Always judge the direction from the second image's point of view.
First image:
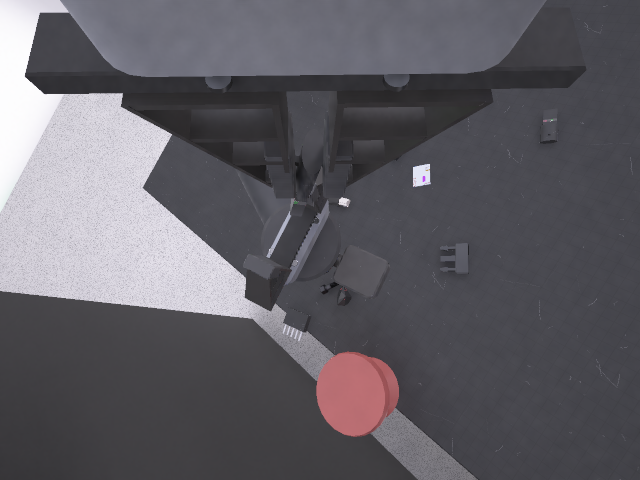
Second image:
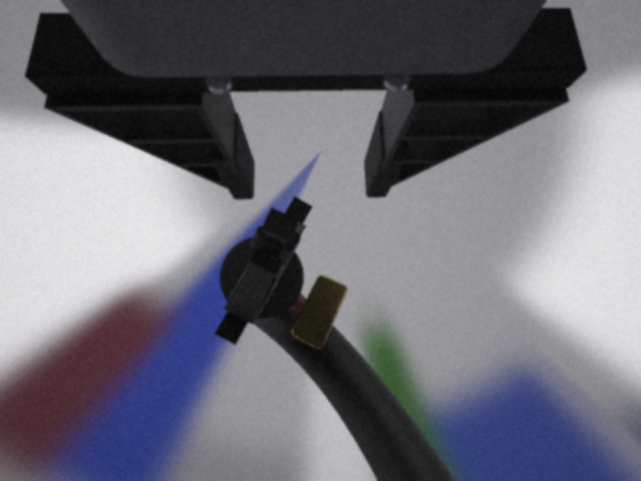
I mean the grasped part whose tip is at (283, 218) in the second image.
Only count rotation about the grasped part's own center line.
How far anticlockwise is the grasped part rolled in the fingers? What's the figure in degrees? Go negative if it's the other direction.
4.5
